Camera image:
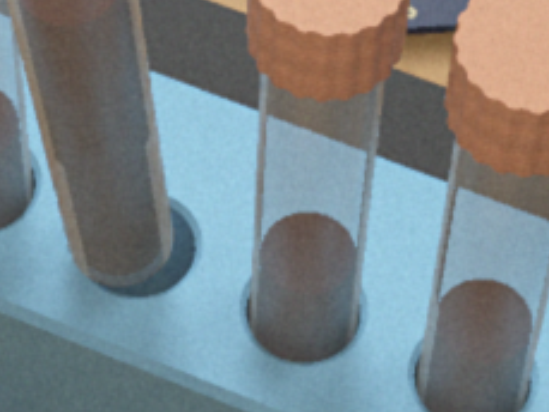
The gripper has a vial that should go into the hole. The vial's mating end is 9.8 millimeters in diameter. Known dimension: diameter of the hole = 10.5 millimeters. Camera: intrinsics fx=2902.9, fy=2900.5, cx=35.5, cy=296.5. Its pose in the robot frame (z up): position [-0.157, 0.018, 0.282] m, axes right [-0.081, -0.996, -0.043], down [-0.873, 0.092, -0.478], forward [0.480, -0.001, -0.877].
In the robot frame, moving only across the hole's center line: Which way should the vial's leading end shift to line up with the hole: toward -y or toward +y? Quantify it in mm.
-y, 2 mm
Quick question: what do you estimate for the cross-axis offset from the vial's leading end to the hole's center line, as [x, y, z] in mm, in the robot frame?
[-0.1, -1.7, 0.0]
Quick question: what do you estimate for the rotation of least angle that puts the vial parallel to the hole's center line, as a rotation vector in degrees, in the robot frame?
[4, 7, 0]
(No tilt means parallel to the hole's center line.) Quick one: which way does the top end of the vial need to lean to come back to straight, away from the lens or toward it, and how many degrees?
Away from the lens, 8°
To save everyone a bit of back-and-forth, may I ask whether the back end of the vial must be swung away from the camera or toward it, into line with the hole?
Away
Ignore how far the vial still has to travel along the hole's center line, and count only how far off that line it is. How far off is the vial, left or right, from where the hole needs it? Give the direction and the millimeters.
2 mm left
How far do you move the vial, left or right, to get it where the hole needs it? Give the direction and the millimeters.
2 mm right
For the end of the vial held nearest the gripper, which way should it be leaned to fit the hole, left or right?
right
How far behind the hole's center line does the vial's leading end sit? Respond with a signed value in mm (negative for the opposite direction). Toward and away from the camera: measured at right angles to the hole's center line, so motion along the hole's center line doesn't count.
0
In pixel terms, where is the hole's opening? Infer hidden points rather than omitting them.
(139, 244)
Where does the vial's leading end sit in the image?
(121, 240)
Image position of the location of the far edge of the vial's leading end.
(119, 196)
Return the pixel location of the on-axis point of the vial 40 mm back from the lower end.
(83, 53)
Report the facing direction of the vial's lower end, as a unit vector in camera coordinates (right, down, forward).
[0.10, 0.35, 0.93]
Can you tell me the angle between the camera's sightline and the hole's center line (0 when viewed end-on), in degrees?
30 deg
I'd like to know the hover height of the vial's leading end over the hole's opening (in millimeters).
1 mm
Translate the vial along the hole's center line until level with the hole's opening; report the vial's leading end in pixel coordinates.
(121, 245)
